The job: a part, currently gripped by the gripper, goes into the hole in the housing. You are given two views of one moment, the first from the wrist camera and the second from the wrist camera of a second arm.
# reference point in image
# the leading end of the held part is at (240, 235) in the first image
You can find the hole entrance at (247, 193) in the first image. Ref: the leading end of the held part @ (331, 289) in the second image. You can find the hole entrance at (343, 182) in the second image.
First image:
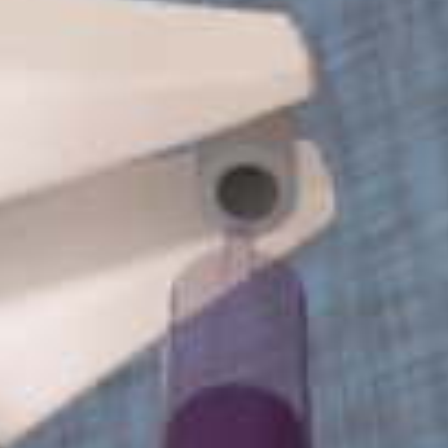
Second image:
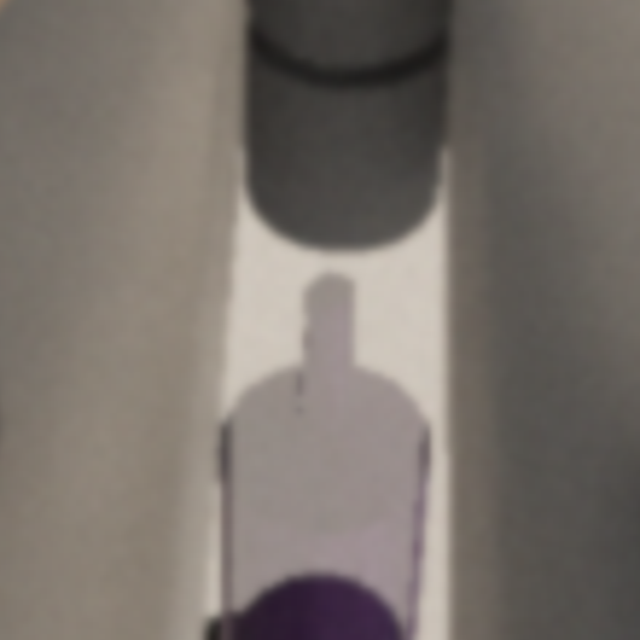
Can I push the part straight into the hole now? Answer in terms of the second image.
Yes. It's lined up and straight, so push it straight in.
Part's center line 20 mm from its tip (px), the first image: (237, 336)
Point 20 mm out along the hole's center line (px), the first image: (245, 286)
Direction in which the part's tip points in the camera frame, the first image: [-0.01, -0.67, 0.74]
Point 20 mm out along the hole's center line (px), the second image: (334, 404)
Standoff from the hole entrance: 8 mm
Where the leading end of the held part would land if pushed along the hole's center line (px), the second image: (334, 191)
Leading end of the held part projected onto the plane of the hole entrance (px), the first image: (240, 198)
